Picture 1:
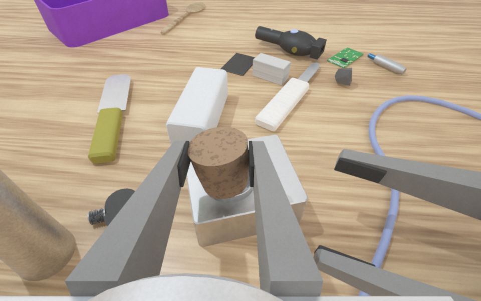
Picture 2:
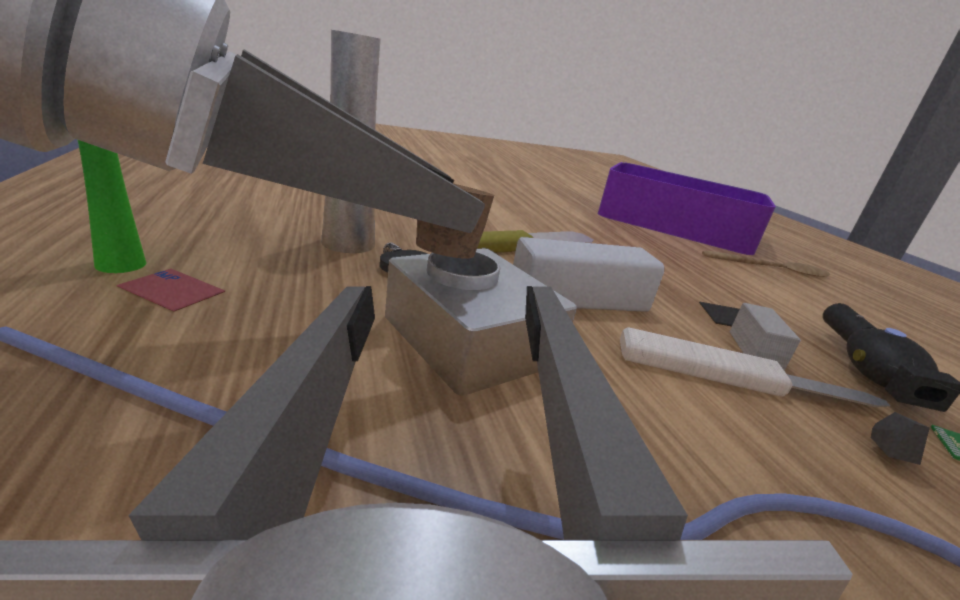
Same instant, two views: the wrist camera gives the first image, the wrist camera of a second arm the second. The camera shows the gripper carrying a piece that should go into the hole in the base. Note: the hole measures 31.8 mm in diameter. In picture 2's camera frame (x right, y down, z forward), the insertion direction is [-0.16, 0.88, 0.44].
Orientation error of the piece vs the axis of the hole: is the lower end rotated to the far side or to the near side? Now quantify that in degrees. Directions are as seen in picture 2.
9° to the near side
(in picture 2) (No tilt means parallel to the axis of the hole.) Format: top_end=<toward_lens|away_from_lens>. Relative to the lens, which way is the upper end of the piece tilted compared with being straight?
top_end=away_from_lens
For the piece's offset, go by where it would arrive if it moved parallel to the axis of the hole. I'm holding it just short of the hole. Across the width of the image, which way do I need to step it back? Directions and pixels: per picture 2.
To the right.
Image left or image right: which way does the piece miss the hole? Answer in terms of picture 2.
Image left
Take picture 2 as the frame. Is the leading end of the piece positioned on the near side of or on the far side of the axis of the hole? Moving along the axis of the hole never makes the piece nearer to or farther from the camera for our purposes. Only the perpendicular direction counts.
near side
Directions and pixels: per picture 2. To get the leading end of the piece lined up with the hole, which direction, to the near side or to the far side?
far side
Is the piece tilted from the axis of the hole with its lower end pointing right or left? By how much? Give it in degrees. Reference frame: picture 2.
4° left
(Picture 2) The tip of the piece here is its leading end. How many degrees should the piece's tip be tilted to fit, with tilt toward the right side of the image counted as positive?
4°
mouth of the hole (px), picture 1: [228, 174]
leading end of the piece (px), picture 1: [225, 181]
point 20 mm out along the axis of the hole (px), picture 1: [228, 153]
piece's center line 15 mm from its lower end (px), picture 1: [221, 163]
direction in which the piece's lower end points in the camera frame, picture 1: [0.12, 0.76, 0.64]
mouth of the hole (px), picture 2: [464, 261]
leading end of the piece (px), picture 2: [445, 249]
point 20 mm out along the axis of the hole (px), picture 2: [470, 220]
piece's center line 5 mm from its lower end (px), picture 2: [447, 239]
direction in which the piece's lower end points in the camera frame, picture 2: [-0.22, 0.93, 0.28]
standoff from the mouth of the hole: 0.5 cm
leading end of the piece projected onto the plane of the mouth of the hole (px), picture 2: [443, 260]
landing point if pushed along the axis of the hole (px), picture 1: [225, 186]
